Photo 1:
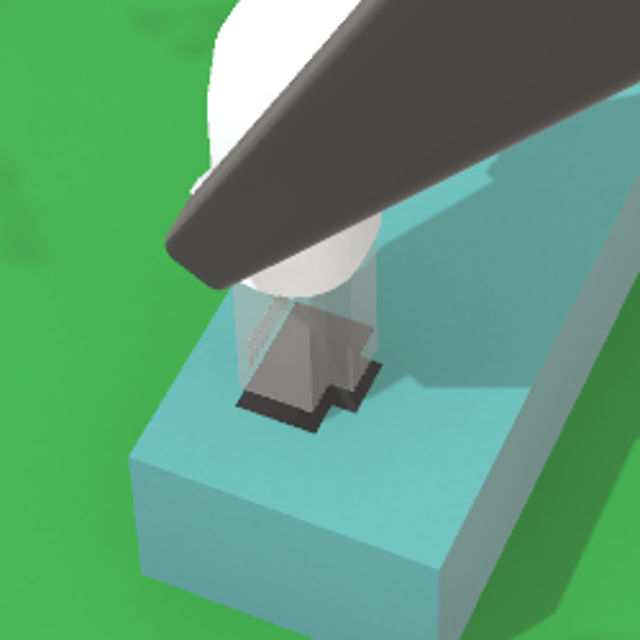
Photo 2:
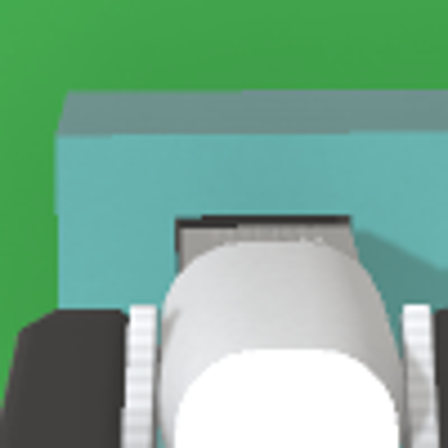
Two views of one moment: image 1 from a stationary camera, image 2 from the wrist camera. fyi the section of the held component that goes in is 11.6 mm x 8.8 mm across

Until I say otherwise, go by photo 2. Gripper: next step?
It's lined up and straight, so slide it straight in.
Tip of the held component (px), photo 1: [305, 351]
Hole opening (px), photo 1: [305, 366]
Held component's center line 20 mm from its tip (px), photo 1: [298, 191]
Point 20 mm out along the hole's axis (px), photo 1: [300, 209]
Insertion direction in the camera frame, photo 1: [0.05, 0.67, 0.74]
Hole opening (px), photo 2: [263, 266]
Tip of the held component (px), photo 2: [265, 272]
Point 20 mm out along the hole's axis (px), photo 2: [273, 346]
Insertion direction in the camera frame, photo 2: [-0.02, -0.17, 0.99]
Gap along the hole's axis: 0.19 cm
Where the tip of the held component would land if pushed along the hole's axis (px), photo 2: [264, 265]
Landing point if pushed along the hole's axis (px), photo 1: [305, 365]
